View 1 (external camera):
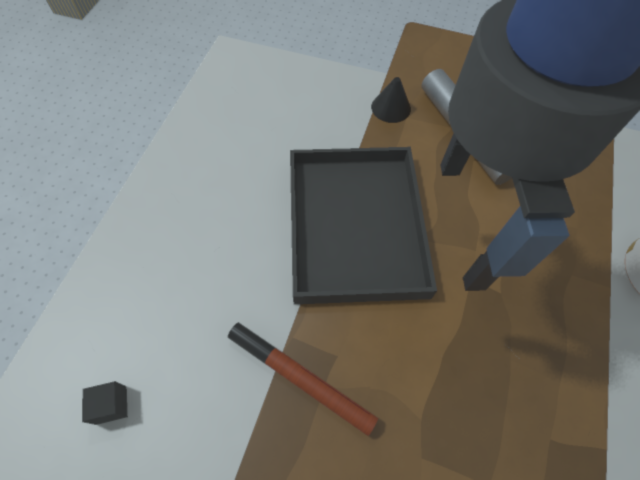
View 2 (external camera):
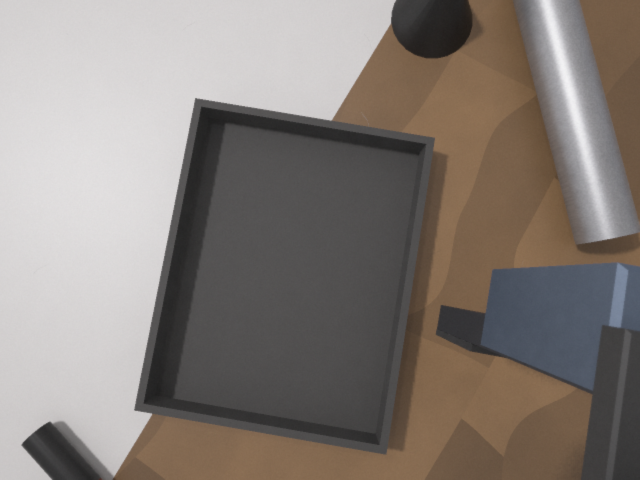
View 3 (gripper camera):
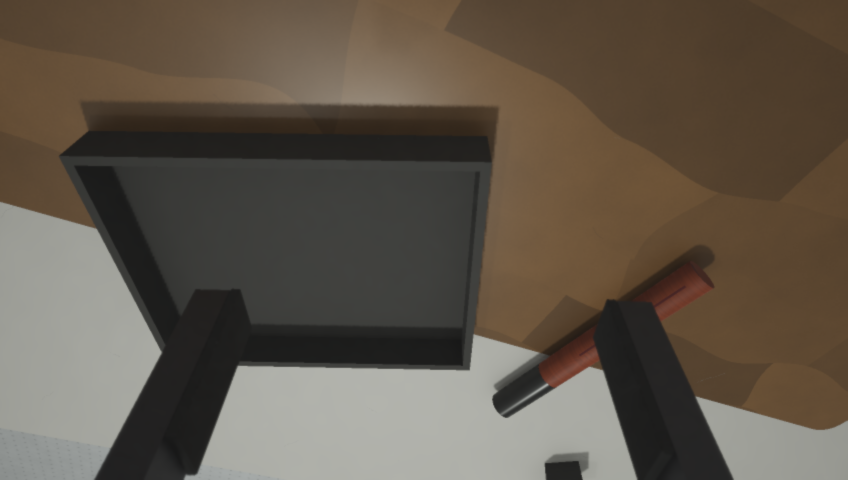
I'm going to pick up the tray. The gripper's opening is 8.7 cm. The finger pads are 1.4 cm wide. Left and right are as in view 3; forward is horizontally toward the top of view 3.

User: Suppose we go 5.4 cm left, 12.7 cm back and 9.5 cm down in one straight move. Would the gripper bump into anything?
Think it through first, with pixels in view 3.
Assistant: Path of the gripper's tip: [422, 313] to [329, 339]
Height above the table: 9.8 cm to 0.3 cm
After 15.5 cm, a finger hits the tray at [432, 365].
Answer: Yes
